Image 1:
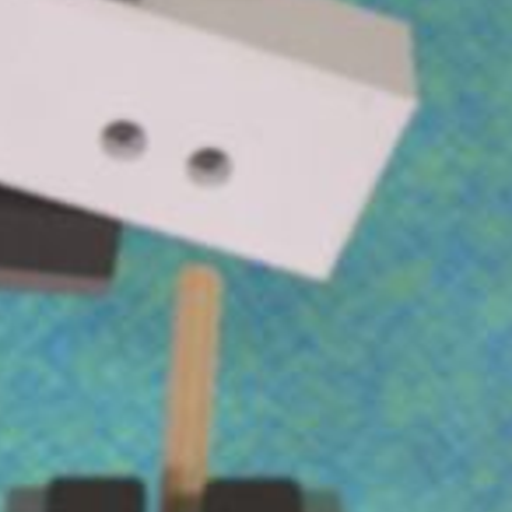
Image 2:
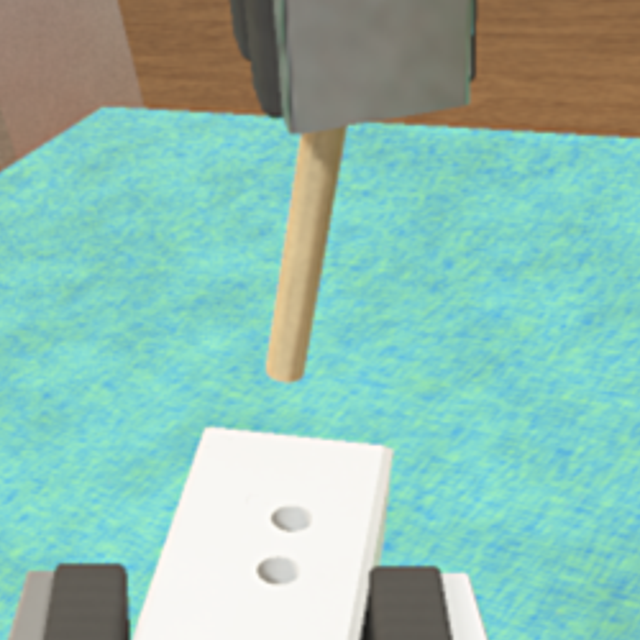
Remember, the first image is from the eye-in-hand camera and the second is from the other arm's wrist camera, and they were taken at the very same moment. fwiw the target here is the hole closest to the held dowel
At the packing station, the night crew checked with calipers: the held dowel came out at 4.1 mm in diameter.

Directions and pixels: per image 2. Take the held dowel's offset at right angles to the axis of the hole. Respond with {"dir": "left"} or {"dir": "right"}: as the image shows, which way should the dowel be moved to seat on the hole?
{"dir": "right"}

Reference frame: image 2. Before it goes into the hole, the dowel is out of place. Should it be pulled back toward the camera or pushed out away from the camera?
Pushed out

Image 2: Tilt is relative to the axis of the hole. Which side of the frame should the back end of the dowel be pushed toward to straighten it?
Left

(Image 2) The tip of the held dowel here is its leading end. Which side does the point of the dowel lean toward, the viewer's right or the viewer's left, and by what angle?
The viewer's left, 6°

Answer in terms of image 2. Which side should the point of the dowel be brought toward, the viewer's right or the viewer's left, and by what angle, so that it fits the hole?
The viewer's right, 6°
